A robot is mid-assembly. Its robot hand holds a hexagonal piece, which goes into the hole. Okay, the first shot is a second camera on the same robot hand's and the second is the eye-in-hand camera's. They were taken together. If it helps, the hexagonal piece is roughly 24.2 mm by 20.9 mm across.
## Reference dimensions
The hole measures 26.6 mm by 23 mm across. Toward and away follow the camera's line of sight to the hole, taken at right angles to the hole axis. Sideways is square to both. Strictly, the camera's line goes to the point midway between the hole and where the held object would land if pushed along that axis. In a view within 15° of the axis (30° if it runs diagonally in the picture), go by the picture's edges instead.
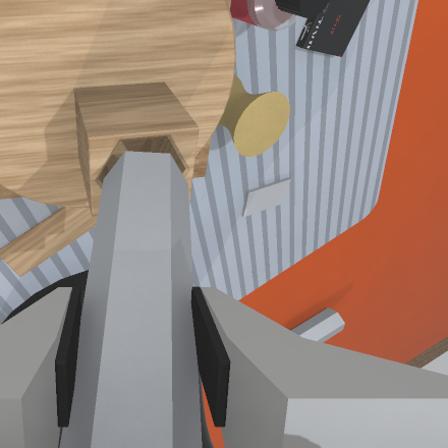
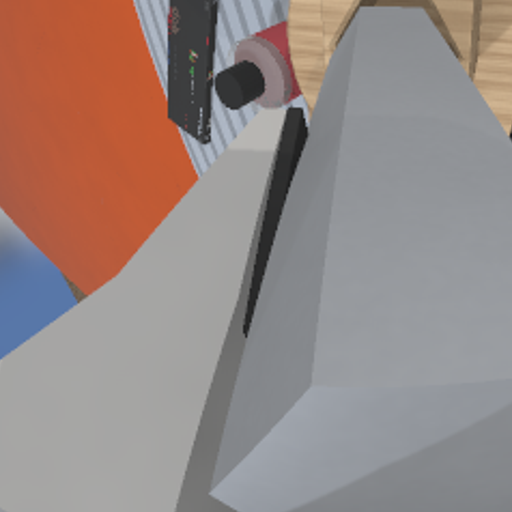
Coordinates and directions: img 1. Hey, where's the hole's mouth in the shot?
(143, 175)

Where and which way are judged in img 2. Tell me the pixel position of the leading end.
(390, 58)

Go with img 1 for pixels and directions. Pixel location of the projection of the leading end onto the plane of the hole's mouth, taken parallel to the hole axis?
(142, 175)

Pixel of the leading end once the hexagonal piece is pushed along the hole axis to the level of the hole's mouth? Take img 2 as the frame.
(394, 52)

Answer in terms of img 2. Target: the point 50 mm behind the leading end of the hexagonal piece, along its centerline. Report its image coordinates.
(408, 178)

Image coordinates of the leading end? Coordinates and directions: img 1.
(145, 181)

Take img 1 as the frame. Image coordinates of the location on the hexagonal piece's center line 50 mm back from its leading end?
(136, 345)

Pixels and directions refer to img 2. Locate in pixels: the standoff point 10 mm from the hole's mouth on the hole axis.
(381, 71)

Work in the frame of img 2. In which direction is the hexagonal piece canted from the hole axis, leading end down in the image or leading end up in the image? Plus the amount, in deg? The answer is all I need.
down, 7 deg

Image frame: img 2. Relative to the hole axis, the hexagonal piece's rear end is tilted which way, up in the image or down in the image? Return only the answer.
up

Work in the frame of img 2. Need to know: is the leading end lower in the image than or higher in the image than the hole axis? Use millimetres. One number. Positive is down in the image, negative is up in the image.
0.1

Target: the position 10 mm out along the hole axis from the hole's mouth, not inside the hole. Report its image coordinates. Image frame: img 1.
(152, 194)

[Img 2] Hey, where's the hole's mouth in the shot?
(393, 52)

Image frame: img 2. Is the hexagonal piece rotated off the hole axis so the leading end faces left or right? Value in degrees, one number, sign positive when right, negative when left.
-16
